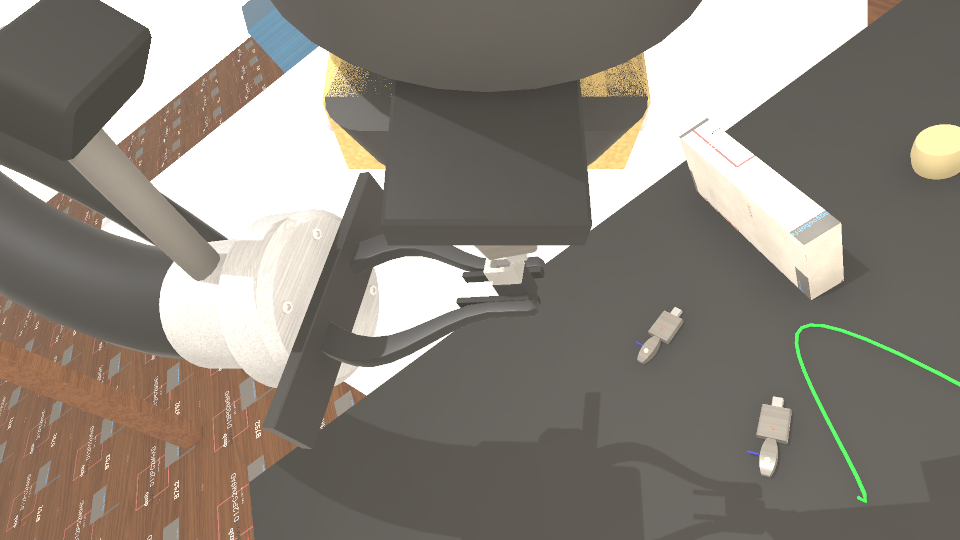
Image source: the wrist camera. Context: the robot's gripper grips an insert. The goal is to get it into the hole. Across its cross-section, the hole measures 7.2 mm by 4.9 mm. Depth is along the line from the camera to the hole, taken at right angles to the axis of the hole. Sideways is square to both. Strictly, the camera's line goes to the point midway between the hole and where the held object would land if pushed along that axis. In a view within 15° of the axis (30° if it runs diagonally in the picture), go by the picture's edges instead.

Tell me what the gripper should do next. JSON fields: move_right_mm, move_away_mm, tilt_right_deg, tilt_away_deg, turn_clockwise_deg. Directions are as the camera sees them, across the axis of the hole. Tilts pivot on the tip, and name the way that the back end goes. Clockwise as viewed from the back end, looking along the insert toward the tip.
{"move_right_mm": -6.0, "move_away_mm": 4.5, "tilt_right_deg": 6, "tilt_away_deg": 10, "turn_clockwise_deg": 6}
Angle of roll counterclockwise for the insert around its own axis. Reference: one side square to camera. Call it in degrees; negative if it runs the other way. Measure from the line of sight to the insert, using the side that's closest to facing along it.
-34.9
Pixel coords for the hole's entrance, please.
(500, 261)
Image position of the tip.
(518, 256)
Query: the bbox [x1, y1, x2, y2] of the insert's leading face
[509, 249, 528, 263]
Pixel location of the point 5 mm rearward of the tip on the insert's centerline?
(513, 250)
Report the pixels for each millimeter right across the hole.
3.0
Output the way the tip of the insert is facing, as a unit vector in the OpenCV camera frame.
[0.38, 0.37, 0.85]
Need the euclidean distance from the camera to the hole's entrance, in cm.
19.3 cm
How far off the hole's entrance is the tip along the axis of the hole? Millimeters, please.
3 mm
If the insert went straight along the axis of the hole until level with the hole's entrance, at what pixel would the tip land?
(521, 260)
